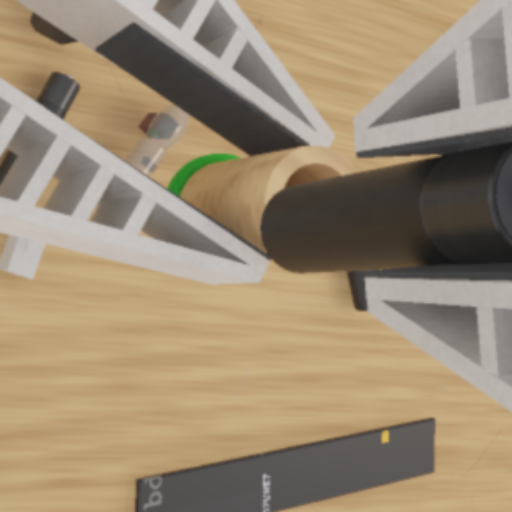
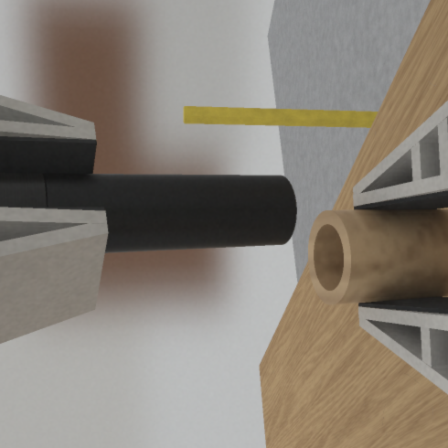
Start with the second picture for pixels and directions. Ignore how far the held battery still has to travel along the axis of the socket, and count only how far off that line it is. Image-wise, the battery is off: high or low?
High
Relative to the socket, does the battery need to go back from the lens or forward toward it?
Back from the lens, 5 mm.
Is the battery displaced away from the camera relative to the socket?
No
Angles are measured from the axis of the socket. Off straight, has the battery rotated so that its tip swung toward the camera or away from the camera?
Away from the camera
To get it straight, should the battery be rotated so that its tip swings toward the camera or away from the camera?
Toward the camera
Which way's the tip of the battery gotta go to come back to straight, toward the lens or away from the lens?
Toward
